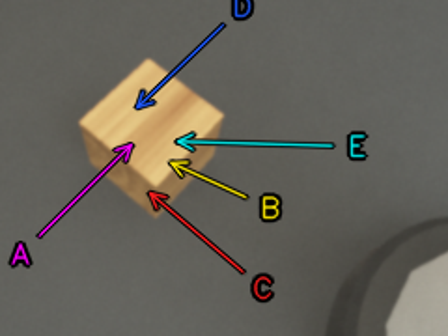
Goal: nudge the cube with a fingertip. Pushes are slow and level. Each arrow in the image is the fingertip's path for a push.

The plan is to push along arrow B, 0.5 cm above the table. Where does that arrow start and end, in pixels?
From (246, 197) to (171, 162)

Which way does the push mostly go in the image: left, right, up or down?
left

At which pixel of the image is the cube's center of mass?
(152, 140)

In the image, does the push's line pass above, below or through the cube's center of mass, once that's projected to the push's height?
Through it

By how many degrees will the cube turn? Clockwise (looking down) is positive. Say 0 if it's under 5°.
0
